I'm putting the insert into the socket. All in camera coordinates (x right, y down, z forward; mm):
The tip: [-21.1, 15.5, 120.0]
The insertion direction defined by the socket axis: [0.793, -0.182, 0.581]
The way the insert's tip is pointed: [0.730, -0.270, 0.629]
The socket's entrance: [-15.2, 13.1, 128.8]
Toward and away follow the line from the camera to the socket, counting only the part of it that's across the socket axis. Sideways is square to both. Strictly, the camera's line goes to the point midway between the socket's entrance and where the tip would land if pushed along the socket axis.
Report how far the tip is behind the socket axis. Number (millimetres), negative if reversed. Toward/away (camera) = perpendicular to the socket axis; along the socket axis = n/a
-3.4
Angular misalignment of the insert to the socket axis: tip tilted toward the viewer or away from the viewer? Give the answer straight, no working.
away
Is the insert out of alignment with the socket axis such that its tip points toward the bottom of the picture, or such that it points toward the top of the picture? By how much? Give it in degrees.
6° up
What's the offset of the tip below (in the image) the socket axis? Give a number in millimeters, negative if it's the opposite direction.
1.3
